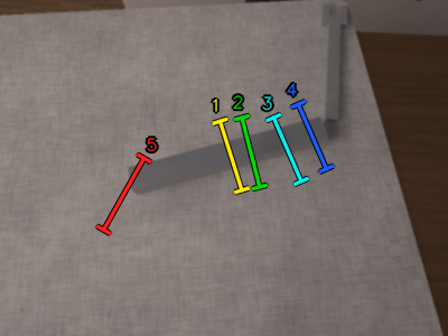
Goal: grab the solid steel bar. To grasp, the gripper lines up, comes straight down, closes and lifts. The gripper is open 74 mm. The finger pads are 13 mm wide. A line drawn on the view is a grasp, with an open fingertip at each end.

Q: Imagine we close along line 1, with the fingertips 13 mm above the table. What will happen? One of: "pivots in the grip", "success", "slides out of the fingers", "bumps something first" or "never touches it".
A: success
